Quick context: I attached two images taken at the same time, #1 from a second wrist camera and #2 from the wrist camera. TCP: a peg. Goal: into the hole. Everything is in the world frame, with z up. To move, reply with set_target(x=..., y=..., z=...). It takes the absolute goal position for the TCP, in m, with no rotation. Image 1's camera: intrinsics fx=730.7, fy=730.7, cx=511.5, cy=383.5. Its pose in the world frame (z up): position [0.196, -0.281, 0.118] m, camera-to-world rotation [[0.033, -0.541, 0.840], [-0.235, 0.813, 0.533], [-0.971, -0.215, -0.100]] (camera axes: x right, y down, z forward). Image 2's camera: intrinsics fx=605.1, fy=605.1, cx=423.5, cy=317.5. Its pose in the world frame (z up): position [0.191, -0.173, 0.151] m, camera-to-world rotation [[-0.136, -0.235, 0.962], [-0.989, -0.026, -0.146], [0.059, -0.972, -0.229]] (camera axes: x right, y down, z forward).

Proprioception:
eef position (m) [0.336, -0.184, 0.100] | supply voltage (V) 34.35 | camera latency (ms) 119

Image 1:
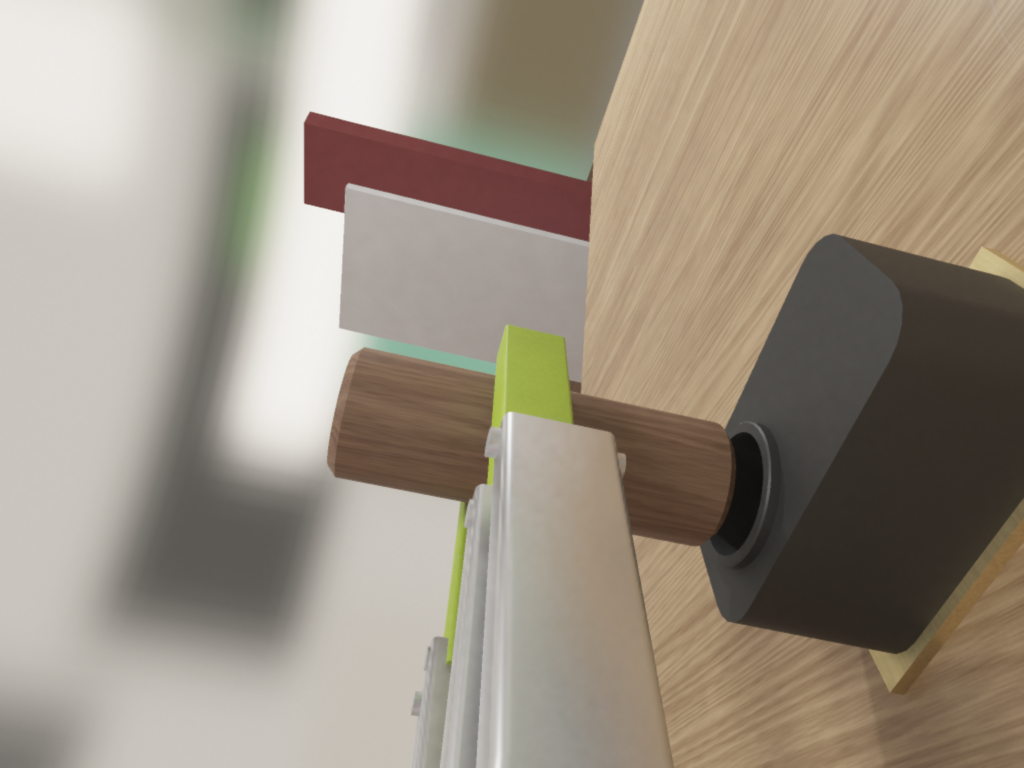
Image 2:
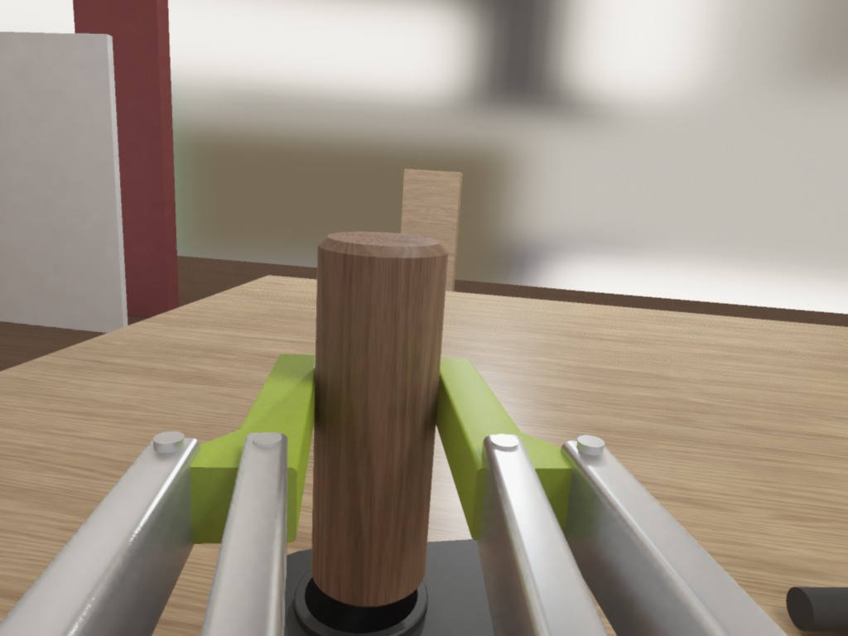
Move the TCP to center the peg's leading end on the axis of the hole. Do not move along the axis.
set_target(x=0.337, y=-0.183, z=0.100)
